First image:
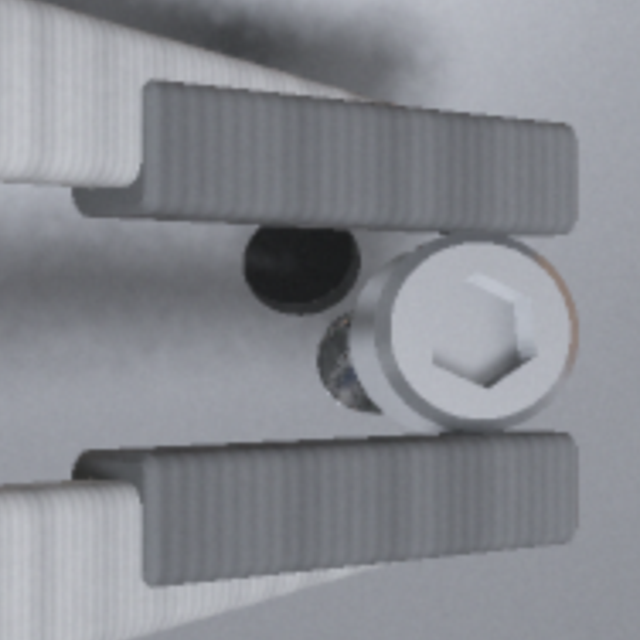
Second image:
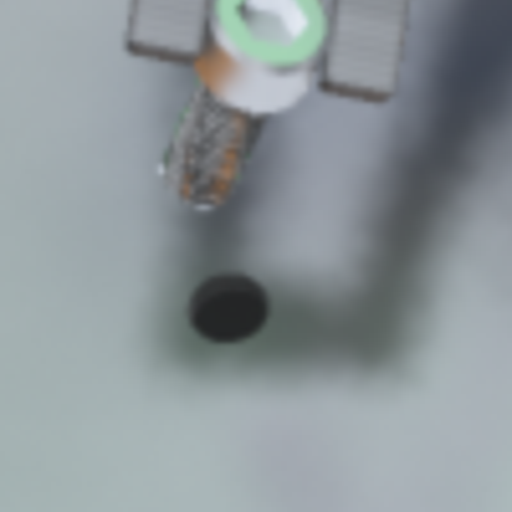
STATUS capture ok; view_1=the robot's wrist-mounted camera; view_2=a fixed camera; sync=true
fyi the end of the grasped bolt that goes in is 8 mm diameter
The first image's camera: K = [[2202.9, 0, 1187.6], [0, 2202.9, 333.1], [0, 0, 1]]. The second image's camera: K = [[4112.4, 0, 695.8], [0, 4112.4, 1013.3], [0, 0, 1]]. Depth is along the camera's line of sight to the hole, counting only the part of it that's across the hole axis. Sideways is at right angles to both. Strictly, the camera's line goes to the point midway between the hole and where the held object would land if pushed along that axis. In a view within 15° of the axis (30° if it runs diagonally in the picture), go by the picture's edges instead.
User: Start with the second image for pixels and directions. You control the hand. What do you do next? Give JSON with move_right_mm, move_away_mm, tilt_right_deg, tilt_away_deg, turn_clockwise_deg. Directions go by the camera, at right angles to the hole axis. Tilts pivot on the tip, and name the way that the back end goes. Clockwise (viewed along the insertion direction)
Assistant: {"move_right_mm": 0.0, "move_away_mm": 0.8, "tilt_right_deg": -20, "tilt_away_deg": 7, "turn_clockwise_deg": 0}

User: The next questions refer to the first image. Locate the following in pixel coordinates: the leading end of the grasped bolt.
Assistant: (372, 360)

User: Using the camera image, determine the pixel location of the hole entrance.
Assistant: (302, 263)

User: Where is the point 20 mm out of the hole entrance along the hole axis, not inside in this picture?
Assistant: (346, 336)

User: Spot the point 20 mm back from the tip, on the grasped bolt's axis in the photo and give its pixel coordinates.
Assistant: (440, 342)

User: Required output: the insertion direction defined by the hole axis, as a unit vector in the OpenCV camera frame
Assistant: [-0.49, -0.30, 0.82]

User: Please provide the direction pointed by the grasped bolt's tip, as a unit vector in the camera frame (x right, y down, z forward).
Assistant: [-0.53, 0.07, 0.84]

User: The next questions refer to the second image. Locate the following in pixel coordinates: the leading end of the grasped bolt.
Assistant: (197, 175)

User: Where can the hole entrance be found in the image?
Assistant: (228, 308)

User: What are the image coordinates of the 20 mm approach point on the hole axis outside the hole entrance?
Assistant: (204, 204)

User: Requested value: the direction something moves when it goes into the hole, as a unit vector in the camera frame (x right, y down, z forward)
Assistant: [0.02, 0.39, 0.92]

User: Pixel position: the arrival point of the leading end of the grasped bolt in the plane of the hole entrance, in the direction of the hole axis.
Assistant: (229, 313)

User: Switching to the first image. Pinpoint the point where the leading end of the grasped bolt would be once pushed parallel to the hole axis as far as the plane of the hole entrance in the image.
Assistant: (311, 260)
